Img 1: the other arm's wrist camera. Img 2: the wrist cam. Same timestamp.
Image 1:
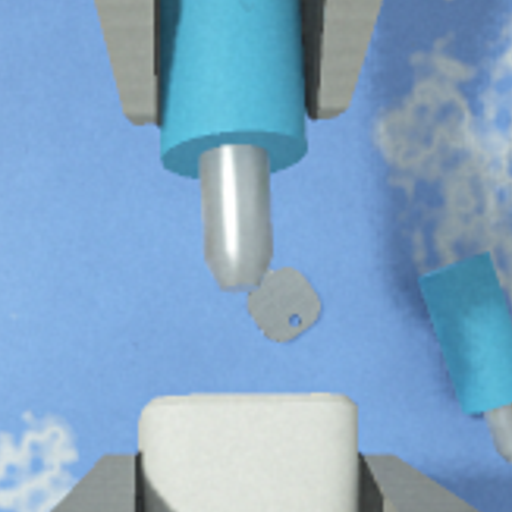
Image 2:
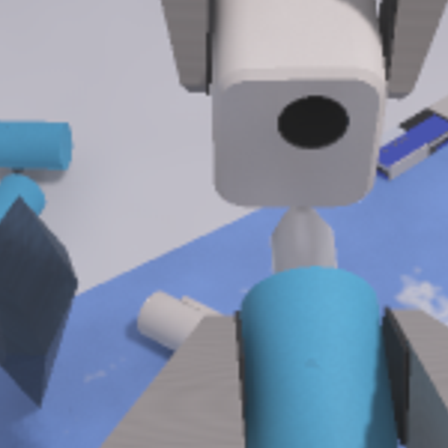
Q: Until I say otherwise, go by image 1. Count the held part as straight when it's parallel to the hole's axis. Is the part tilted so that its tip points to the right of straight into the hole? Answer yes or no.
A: yes
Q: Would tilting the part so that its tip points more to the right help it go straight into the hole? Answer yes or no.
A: no
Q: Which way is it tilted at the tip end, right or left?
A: right
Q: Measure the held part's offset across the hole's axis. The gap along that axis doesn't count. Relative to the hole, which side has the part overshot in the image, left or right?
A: Right
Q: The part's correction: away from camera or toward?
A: Toward the camera.
